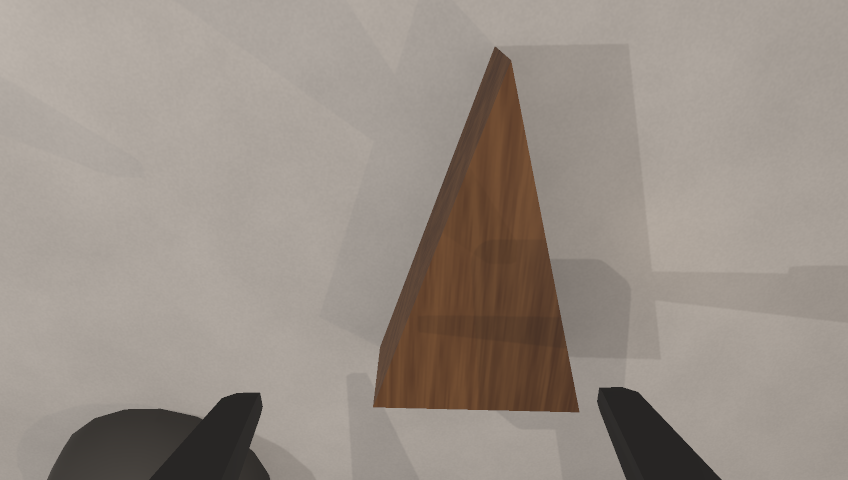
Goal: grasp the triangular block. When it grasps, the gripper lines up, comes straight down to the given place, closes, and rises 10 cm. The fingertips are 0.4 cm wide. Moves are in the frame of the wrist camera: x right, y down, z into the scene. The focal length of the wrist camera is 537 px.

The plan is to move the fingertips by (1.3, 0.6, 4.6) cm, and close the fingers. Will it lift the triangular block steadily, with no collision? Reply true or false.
true
